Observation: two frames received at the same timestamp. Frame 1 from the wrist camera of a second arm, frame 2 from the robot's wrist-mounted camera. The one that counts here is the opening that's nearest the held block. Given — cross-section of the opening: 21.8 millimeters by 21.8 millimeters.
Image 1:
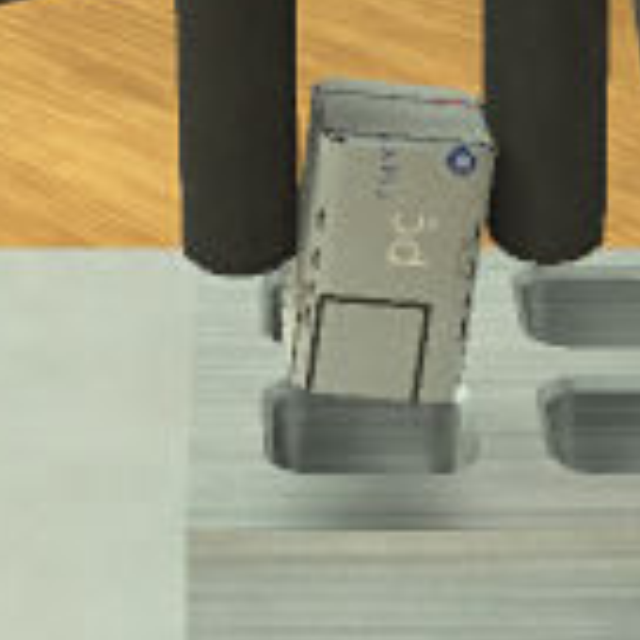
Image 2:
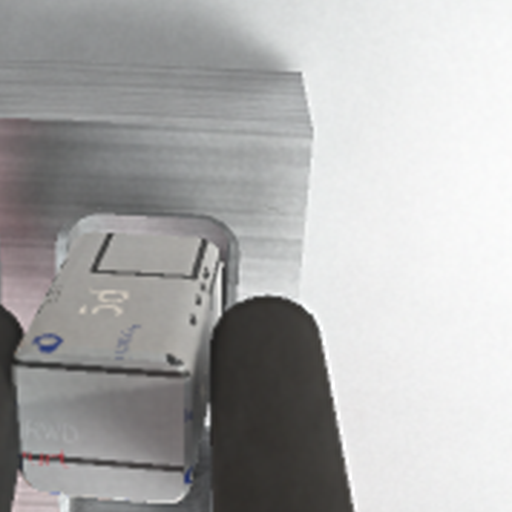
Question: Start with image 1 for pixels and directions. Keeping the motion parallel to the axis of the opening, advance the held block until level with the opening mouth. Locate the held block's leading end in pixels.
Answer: [366, 439]
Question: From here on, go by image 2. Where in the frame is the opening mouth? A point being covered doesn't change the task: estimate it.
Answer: [146, 294]
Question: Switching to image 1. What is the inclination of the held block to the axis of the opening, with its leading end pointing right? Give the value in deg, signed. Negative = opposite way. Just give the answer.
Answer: -6.3
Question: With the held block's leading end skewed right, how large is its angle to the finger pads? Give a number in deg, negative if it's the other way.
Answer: -7.9
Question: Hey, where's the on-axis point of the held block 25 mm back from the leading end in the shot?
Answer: [397, 152]
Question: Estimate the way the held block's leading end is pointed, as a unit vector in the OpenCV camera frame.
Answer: [-0.13, 0.95, 0.28]
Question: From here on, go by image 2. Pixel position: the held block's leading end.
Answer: [146, 301]
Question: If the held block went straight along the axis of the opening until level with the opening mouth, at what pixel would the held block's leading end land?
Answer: [150, 267]
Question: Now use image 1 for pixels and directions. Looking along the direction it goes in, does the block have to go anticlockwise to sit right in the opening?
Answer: No
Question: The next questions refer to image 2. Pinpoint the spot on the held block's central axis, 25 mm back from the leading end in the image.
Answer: [109, 405]
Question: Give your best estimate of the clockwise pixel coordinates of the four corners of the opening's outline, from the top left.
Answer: [65, 216], [232, 224], [222, 367], [66, 360]
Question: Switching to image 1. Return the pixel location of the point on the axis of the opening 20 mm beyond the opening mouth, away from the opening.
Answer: [372, 260]
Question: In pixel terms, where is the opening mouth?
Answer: [369, 423]
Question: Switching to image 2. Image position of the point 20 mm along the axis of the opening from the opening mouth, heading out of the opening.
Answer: [137, 371]
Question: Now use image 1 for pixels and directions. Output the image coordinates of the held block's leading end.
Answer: [368, 361]
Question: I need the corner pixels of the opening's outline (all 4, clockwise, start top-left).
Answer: [272, 380], [457, 380], [471, 469], [274, 469]
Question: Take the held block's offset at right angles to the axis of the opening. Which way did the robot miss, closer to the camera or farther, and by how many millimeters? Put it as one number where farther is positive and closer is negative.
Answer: -4.0 mm
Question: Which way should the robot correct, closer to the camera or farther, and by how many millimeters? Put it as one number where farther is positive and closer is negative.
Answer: +4.0 mm
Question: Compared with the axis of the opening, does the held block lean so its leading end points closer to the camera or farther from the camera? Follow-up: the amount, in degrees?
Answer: 0.0°
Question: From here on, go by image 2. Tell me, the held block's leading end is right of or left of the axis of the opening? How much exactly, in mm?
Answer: right, 0.2 mm
